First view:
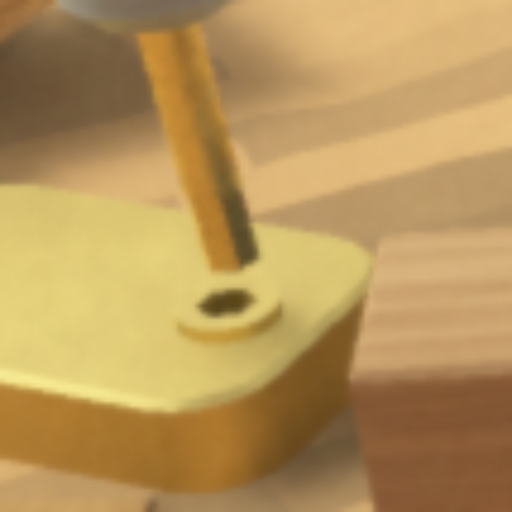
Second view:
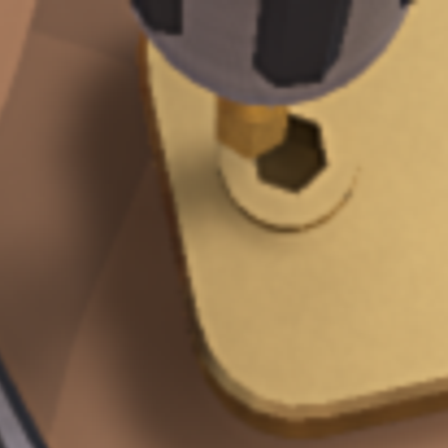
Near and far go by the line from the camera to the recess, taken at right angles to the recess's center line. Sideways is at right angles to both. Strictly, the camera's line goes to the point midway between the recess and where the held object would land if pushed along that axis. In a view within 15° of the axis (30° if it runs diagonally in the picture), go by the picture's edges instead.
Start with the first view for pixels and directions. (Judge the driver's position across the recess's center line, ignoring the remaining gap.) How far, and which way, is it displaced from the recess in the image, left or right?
2 mm right
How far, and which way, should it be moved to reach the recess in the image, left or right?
2 mm left
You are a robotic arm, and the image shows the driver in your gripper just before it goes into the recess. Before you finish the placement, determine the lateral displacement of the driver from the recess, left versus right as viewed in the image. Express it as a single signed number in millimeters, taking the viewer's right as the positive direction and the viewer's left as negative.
+2 mm
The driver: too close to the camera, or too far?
Too close
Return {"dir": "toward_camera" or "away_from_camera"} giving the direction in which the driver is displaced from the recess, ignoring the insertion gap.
{"dir": "toward_camera"}
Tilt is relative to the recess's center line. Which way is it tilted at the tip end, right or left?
right
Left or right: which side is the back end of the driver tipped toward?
Left
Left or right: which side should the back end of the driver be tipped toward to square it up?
Right
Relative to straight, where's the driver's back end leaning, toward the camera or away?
It's leaning away from the camera.
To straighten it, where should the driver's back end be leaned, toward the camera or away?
It should be leaned toward the camera.
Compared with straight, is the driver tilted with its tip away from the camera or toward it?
It's tilted with its tip toward the camera.
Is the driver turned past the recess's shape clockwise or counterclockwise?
clockwise
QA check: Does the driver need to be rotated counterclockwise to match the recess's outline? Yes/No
Yes
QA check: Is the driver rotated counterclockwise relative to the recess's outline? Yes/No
No
